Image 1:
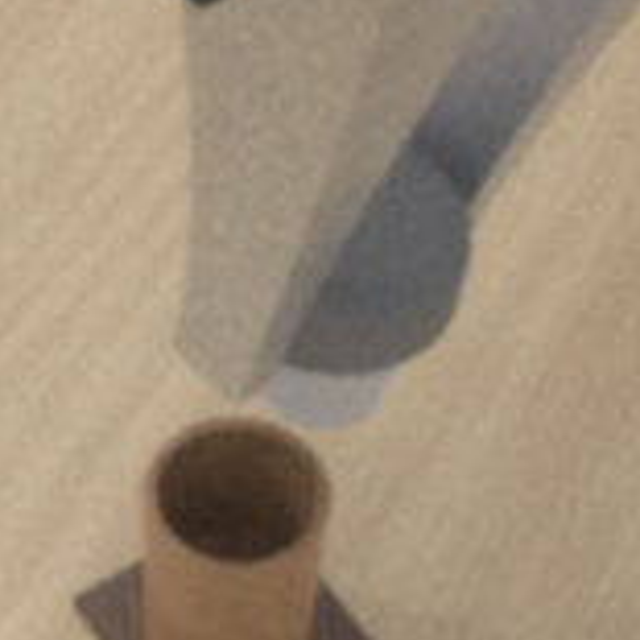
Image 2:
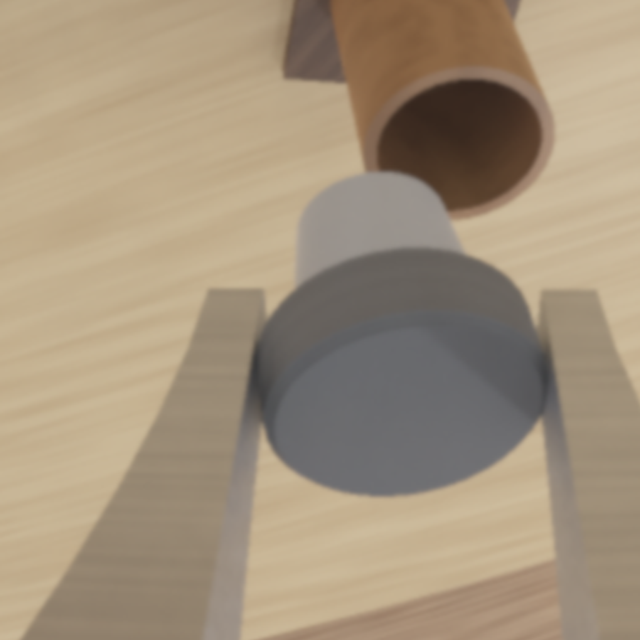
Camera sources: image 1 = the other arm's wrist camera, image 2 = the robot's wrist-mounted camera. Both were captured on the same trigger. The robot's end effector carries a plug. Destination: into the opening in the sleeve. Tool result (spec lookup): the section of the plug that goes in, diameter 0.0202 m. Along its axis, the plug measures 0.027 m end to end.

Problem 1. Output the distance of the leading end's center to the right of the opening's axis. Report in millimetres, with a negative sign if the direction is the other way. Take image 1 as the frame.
8.8
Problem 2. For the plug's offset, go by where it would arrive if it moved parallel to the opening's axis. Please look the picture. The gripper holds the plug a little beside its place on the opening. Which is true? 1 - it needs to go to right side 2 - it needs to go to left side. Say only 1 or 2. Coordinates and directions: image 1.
2
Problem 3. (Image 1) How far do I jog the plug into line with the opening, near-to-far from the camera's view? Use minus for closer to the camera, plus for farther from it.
-9.6 mm
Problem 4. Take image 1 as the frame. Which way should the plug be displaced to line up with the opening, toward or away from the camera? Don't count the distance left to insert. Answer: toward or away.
toward
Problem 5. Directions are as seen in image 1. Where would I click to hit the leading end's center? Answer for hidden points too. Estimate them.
(321, 372)
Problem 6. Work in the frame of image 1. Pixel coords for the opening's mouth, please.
(237, 493)
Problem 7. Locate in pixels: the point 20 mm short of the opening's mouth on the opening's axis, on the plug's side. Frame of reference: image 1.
(244, 399)
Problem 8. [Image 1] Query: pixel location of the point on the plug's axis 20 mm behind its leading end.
(337, 262)
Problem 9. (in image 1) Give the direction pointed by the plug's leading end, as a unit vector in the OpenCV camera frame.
[-0.03, 0.48, 0.88]
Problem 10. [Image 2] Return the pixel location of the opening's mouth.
(460, 147)
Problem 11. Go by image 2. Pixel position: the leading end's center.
(371, 230)
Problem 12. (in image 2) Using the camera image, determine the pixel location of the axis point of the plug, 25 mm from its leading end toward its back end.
(407, 403)
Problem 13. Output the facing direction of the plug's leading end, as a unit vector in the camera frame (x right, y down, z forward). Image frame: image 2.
[-0.16, -0.70, 0.70]
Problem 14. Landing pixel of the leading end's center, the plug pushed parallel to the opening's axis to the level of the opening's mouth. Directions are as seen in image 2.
(355, 151)
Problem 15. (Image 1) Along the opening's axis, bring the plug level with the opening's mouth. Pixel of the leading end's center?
(312, 439)
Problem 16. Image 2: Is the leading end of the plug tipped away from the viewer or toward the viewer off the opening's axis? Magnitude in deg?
0°
